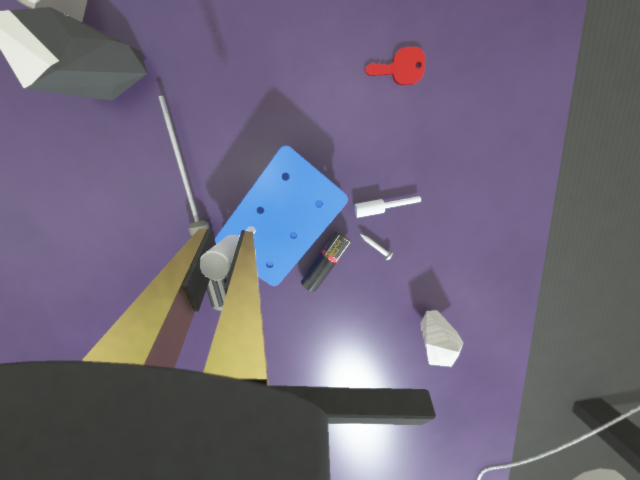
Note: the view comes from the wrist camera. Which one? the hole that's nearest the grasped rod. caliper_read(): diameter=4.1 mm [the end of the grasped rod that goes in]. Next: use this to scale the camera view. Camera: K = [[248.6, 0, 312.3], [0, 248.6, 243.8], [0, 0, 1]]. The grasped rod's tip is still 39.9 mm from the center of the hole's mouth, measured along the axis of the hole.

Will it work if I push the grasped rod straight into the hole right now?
No. Tilt the grasped rod's tail end 3° to the right, pivoting on its tip. Shift the grasped rod 2.1 mm to the left and 3.1 mm toward the top of the picture. Then slide it straight in.
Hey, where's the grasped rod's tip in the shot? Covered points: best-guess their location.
[251, 230]
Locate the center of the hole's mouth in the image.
[260, 210]
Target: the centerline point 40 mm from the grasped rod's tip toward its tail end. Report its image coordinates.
[223, 257]
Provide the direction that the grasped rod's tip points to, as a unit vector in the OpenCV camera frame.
[0.01, -0.29, 0.96]
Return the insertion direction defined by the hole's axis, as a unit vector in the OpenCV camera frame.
[-0.04, -0.30, 0.95]
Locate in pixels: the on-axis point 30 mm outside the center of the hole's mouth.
[251, 219]
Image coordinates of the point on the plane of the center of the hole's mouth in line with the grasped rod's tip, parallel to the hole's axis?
[263, 214]
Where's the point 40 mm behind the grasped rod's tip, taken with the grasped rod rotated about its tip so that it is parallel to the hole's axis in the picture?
[229, 258]
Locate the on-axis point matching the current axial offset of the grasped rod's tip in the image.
[247, 224]
